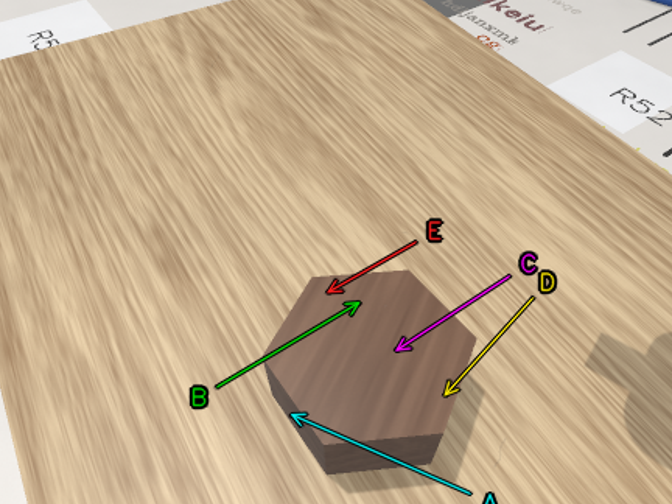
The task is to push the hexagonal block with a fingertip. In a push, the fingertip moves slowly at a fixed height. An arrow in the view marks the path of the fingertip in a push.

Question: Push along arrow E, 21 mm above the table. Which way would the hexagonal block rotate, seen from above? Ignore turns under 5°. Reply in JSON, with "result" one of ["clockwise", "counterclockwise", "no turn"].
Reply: {"result": "counterclockwise"}
